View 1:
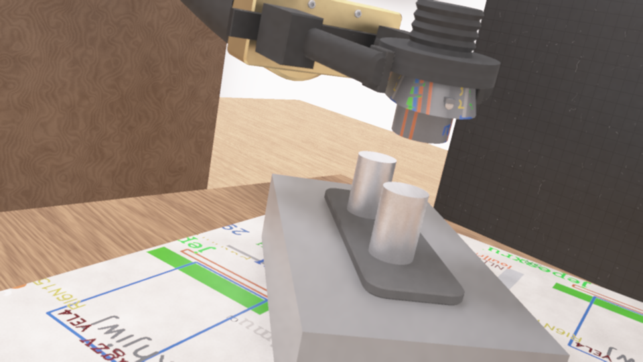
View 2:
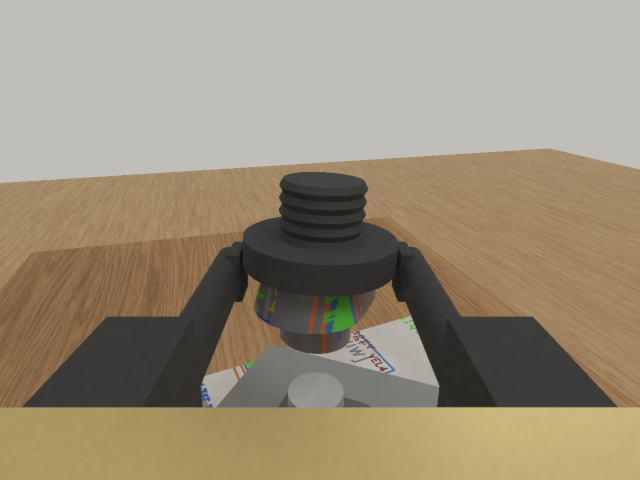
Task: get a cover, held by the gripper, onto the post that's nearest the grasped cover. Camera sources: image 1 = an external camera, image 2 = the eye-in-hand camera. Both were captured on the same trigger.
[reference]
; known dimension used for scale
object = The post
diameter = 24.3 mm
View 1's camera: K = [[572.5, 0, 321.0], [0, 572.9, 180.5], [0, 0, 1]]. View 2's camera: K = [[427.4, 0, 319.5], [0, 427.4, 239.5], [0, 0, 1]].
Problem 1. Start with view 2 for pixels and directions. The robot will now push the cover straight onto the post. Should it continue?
Not yet. Swing the cover's tail end 3 degrees to the left and 4 degrees toward the viewer, pivoting on its lower end. Then slide it straight on.
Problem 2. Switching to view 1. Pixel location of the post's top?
[406, 189]
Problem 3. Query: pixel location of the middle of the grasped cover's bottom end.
[419, 134]
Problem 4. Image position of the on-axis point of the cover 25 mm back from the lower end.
[431, 86]
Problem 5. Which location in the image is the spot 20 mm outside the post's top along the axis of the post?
[415, 152]
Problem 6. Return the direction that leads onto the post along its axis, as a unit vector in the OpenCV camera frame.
[-0.18, 0.94, 0.28]
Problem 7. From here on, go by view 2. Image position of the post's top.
[315, 390]
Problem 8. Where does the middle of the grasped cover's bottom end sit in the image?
[315, 333]
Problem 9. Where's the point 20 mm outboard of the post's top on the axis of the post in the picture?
[315, 353]
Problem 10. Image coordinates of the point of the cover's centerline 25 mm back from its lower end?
[318, 277]
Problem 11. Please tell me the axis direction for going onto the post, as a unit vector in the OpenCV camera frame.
[0.00, 0.92, 0.38]
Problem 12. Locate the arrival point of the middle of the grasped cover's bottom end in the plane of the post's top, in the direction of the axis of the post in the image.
[315, 391]
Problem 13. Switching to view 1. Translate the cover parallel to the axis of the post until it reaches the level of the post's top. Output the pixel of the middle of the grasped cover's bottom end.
[406, 189]
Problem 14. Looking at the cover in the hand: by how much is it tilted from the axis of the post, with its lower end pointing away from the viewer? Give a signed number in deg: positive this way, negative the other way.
+5
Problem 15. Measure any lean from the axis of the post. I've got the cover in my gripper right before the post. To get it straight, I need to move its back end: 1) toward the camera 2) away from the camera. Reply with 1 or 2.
2
